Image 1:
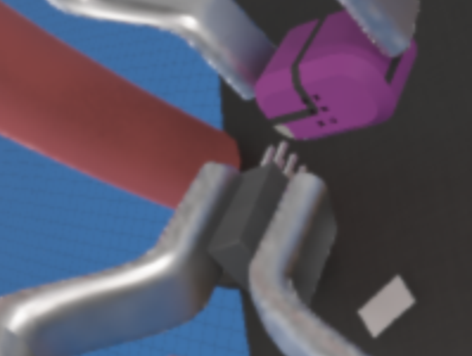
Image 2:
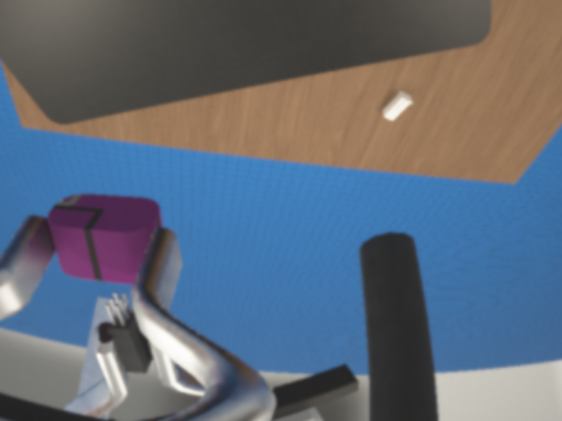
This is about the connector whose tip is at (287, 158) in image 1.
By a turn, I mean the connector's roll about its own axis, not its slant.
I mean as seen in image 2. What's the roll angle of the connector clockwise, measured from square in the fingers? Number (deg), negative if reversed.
26
